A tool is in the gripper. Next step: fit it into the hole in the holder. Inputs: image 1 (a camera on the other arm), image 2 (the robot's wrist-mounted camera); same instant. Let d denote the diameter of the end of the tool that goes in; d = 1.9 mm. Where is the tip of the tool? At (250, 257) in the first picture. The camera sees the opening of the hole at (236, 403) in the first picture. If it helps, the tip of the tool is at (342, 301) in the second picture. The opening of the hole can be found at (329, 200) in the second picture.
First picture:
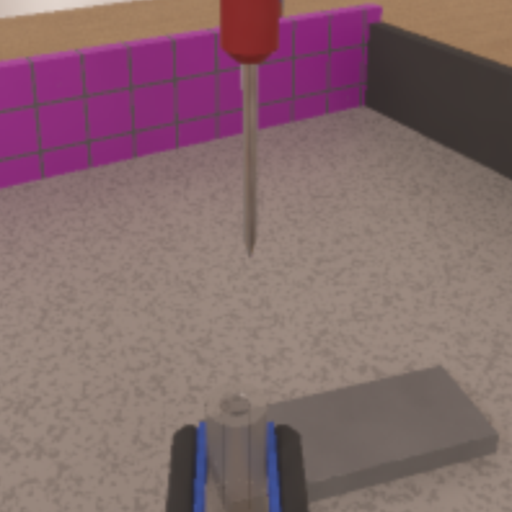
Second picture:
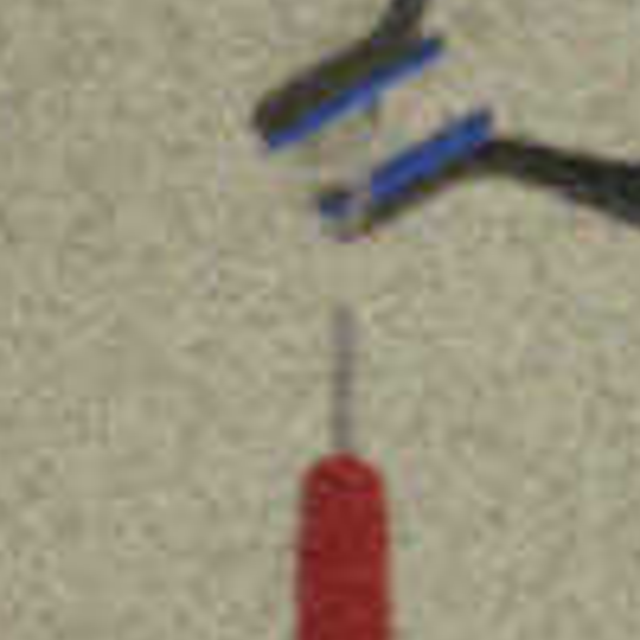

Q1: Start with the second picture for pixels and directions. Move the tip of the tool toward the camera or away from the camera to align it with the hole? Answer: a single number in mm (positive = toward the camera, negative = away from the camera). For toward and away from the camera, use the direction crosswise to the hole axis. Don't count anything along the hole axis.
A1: -4

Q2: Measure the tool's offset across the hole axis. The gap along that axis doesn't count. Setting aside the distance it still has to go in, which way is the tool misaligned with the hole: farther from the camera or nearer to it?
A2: Nearer
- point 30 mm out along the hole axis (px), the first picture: (234, 233)
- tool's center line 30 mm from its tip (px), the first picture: (249, 53)
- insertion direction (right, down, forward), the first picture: [0.01, 0.95, 0.32]
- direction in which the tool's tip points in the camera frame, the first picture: [0.01, 0.95, 0.32]
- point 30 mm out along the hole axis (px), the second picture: (327, 343)
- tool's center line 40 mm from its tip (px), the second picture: (342, 562)
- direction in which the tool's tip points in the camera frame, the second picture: [0.01, -0.34, 0.94]
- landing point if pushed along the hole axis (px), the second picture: (342, 172)
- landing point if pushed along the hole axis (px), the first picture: (250, 418)
